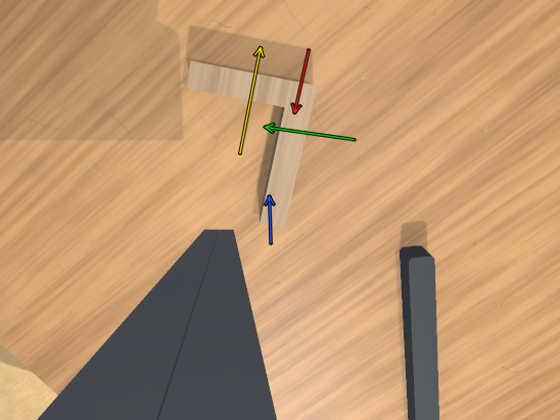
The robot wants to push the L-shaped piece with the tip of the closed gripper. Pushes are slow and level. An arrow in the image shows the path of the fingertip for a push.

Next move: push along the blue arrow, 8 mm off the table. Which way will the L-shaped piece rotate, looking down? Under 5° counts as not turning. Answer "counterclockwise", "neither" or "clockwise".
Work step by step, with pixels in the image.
The push goes from (270, 243) to (269, 196).
In the image, it goes mostly up.
The center of mass is at (267, 127).
The push's line passes through the center of mass.
Pushing up, through the center of mass, slides it with almost no turn.
Answer: neither
